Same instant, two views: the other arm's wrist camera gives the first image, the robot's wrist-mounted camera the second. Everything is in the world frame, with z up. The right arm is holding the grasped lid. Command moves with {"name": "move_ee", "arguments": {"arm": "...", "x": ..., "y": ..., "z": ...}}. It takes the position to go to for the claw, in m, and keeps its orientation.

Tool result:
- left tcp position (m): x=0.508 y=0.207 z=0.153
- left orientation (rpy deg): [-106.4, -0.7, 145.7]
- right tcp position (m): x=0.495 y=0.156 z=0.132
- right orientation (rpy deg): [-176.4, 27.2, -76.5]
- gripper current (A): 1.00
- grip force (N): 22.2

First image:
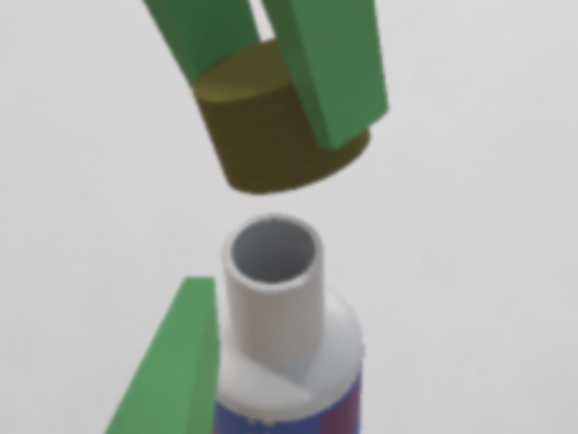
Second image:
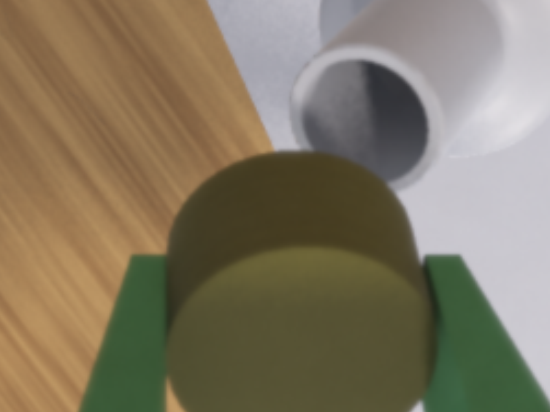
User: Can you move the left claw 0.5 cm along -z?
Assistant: {"name": "move_ee", "arguments": {"arm": "left", "x": 0.508, "y": 0.207, "z": 0.148}}
